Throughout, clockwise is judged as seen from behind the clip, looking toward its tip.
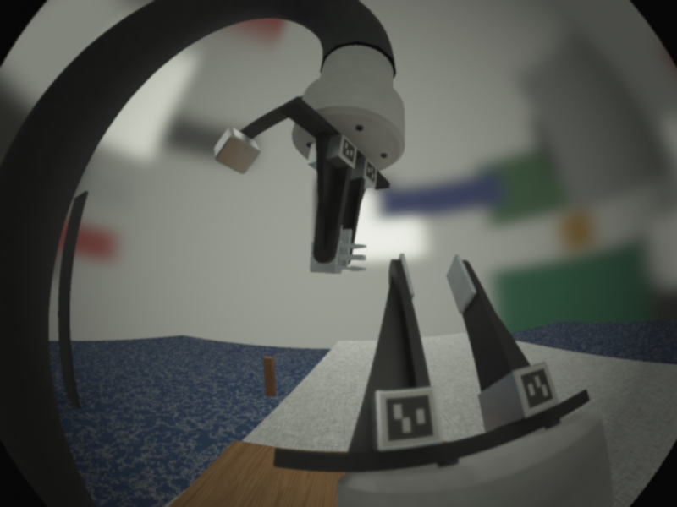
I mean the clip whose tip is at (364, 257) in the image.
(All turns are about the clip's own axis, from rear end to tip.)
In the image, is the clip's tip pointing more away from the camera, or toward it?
toward
